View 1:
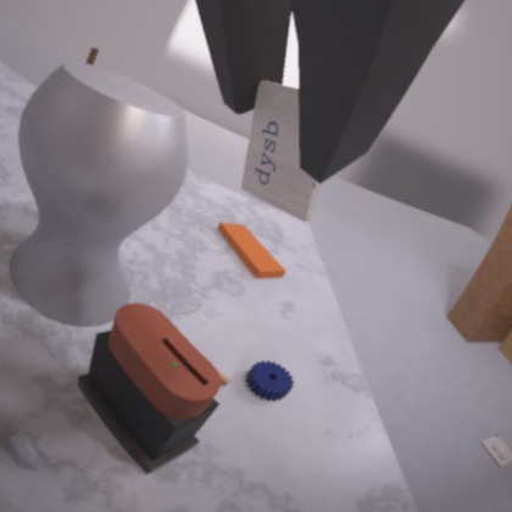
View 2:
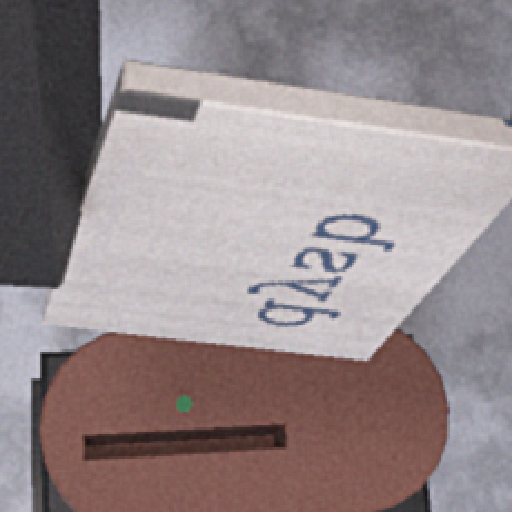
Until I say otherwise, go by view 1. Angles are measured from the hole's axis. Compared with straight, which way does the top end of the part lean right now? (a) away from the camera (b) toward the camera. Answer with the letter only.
b
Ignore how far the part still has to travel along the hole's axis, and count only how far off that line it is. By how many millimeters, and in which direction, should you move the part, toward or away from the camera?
1 mm away from the camera
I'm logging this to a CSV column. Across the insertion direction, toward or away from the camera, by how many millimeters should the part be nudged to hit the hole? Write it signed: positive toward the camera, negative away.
-1
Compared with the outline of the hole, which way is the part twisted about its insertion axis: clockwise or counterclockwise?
It's twisted clockwise.
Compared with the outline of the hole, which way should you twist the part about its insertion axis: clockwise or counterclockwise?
Twist it counterclockwise.
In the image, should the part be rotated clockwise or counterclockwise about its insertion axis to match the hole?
counterclockwise
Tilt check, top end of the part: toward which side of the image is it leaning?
Left
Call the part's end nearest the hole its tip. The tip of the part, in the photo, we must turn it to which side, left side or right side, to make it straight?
left
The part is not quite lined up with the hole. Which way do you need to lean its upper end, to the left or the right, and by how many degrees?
To the right, 14°
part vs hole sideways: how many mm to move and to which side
2 mm, left
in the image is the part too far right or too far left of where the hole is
too far right
